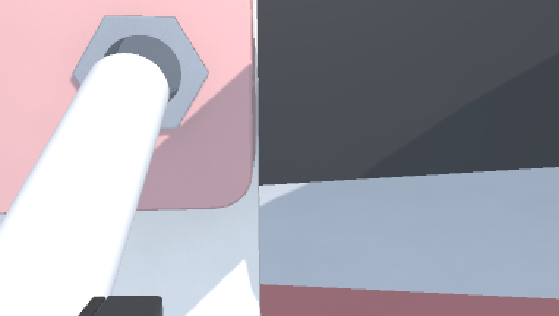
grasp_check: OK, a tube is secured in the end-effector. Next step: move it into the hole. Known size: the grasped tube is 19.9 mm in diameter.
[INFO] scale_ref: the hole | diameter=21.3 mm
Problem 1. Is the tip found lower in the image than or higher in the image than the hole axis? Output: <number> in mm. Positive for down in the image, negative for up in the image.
+1
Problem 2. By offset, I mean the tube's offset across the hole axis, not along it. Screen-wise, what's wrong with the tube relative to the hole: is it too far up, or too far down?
It's too far down on the screen.
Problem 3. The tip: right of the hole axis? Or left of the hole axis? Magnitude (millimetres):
0 mm
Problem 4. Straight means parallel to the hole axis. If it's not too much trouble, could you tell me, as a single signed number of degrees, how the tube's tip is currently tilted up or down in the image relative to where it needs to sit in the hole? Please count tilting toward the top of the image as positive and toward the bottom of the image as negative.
+11°
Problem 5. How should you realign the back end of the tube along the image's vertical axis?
Tilt it up
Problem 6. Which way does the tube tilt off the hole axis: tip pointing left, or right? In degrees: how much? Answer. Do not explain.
Left, 1°
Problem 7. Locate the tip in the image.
[127, 91]
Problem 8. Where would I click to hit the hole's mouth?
[141, 73]
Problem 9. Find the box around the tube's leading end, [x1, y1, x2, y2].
[84, 53, 169, 128]
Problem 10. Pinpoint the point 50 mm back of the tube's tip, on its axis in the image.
[87, 184]
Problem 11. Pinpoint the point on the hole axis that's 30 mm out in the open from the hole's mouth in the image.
[120, 92]
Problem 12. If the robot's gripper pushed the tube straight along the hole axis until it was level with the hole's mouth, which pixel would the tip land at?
[142, 76]
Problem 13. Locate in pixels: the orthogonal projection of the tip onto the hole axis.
[125, 88]
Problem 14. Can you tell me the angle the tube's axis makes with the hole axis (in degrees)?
11°
